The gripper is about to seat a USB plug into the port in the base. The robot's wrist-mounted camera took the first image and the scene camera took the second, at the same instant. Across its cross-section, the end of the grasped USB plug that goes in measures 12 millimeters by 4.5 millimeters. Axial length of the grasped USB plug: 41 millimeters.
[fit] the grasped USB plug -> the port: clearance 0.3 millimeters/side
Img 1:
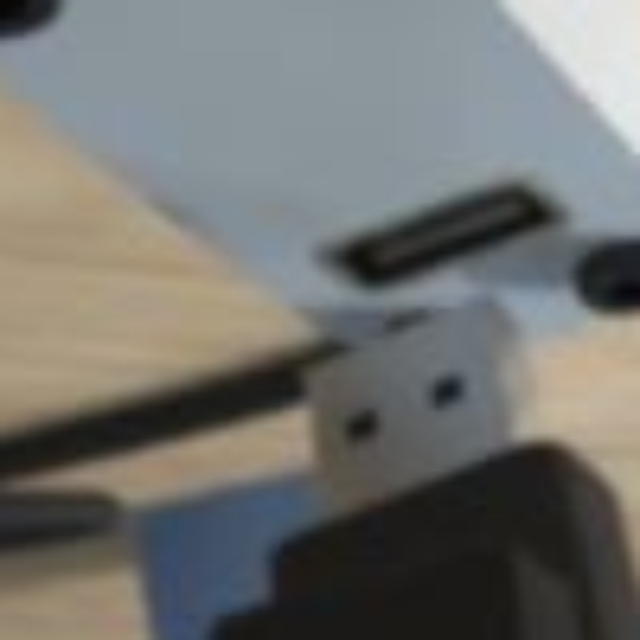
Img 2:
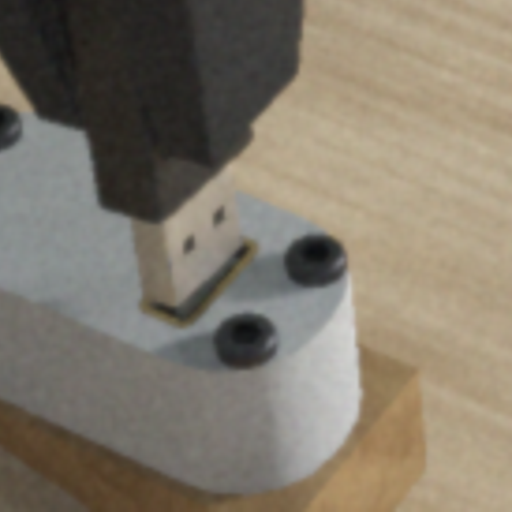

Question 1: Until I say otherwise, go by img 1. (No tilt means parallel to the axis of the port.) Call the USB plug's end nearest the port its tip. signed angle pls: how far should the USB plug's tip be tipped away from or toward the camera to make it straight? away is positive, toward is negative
-9°
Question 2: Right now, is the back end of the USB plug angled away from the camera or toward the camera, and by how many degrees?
Toward the camera, 9 degrees
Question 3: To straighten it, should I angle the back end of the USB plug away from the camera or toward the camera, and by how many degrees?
Away from the camera, 9 degrees
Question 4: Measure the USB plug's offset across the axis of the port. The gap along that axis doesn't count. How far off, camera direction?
3.7 mm too far from the camera.
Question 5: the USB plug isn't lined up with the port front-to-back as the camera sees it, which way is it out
back, away from the camera
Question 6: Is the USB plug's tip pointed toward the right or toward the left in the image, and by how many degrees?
Toward the left, 2°
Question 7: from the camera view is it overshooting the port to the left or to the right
to the left
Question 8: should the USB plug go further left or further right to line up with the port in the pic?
further right
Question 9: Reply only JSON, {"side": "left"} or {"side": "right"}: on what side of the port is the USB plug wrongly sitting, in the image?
{"side": "left"}
